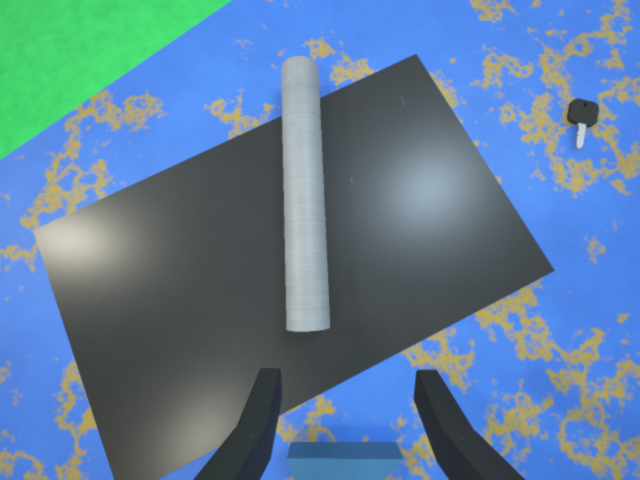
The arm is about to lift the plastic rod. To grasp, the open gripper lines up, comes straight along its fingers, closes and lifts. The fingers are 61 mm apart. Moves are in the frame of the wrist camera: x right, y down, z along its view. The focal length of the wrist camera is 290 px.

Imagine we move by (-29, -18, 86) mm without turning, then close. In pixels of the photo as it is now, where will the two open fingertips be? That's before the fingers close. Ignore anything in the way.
(257, 304) and (338, 304)

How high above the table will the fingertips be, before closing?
14 mm

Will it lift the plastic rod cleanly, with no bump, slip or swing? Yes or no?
Yes

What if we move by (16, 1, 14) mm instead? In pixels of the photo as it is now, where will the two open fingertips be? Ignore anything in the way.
(317, 371) and (438, 372)

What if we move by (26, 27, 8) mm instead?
(336, 431) and (462, 433)

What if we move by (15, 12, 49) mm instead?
(316, 364) and (413, 365)

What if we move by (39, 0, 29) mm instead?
(358, 358) and (468, 359)

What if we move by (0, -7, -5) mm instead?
(280, 372) and (418, 373)

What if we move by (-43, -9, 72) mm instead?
(234, 321) and (320, 321)

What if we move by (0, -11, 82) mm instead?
(296, 314) and (378, 314)
